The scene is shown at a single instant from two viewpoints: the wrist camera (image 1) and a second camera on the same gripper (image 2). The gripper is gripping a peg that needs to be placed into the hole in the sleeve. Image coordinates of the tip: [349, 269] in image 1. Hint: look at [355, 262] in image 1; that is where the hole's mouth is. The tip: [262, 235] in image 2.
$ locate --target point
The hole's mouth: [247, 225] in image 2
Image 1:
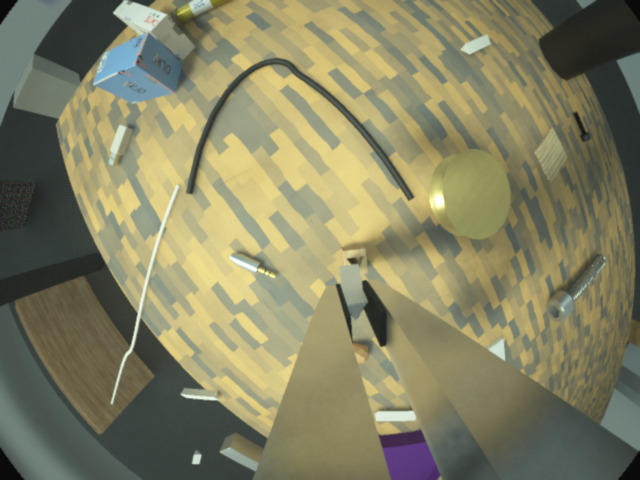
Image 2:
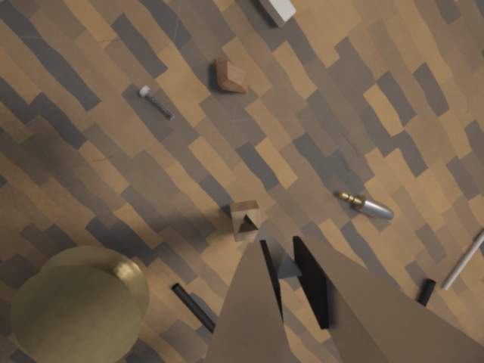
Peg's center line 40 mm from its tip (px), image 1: [354, 305]
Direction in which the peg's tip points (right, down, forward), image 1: [0.04, -0.27, 0.96]
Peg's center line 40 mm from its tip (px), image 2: [285, 264]
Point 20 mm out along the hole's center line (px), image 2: [252, 241]
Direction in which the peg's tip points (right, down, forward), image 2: [-0.13, -0.08, 0.99]
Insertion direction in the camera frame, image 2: [-0.10, -0.23, 0.97]
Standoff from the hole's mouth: 14.8 mm
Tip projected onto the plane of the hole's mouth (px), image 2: [258, 223]
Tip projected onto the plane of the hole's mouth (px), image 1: [346, 263]

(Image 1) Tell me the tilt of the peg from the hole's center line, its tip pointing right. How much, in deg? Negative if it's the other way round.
2

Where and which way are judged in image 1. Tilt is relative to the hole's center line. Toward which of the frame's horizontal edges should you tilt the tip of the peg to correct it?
Toward the bottom edge

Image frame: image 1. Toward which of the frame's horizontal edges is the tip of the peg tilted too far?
Toward the top edge

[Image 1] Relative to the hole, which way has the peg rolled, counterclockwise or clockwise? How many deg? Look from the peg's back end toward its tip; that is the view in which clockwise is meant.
Clockwise, 1°
